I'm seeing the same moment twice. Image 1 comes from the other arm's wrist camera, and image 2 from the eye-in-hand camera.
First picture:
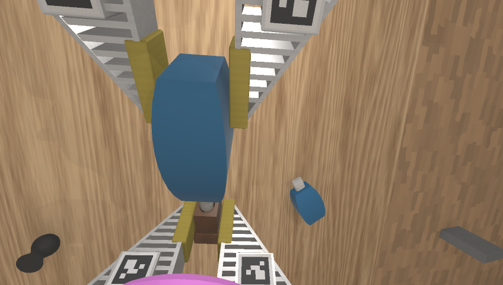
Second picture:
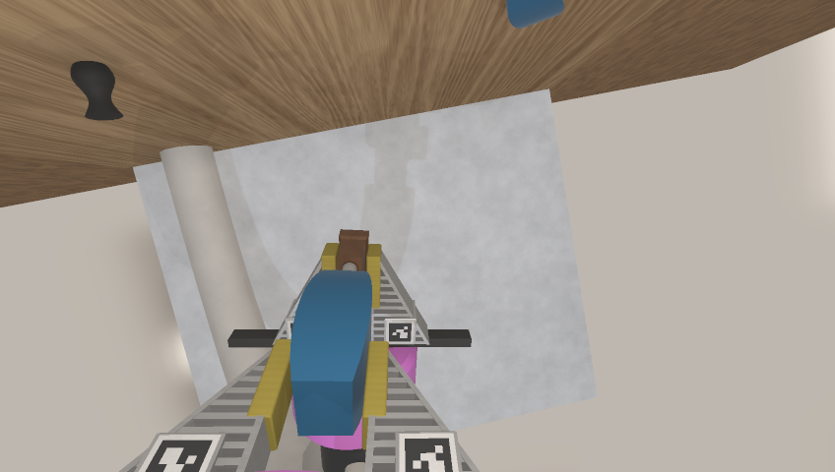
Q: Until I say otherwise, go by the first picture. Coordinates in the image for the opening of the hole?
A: [208, 200]
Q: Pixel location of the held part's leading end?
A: [208, 200]
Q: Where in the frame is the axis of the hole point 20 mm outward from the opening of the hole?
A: [205, 175]
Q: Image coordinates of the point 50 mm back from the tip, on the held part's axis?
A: [200, 123]
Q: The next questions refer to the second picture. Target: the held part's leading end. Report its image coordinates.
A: [349, 274]
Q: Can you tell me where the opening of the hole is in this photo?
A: [350, 274]
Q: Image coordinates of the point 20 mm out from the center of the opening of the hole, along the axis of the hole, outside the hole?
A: [345, 301]
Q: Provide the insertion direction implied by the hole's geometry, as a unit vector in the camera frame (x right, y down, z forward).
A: [-0.07, -0.50, 0.86]
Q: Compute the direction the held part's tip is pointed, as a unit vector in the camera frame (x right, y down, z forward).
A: [-0.07, -0.50, 0.87]
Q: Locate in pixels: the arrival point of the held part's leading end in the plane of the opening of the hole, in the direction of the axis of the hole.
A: [349, 274]
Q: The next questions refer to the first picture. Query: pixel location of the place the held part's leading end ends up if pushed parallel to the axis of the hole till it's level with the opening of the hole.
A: [208, 200]
